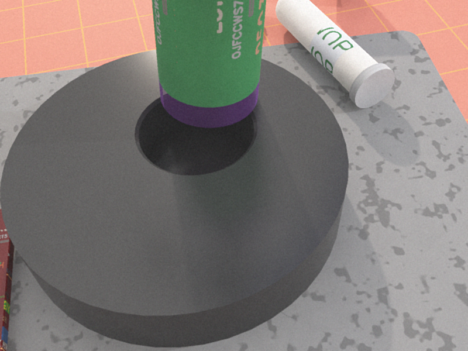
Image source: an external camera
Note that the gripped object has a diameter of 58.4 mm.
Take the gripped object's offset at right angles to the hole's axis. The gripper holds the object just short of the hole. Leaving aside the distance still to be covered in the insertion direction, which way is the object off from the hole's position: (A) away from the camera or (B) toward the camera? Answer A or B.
A

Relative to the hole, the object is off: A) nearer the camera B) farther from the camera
B

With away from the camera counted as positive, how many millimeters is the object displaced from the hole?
21 mm

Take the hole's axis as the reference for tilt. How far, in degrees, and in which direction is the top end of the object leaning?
4° to the right

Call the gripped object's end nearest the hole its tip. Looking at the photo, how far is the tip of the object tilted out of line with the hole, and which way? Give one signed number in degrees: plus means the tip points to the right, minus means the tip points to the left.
-4°

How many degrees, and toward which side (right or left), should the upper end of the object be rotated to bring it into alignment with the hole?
4° to the left

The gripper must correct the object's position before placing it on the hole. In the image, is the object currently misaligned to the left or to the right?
To the right

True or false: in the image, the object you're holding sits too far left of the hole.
False
